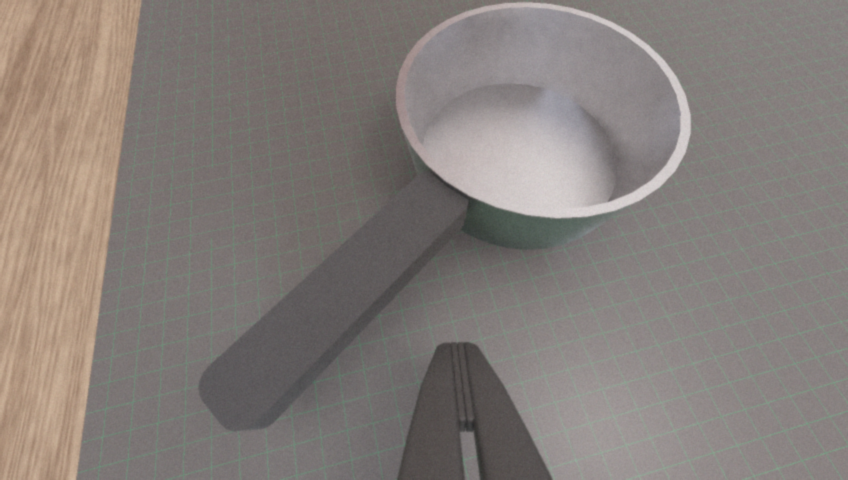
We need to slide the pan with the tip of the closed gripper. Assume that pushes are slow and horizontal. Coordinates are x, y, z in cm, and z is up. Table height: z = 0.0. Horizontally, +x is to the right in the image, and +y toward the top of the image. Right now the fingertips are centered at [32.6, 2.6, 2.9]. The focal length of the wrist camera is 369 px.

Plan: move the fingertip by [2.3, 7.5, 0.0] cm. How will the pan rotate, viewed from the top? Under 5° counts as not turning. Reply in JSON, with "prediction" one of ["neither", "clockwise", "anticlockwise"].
{"prediction": "neither"}
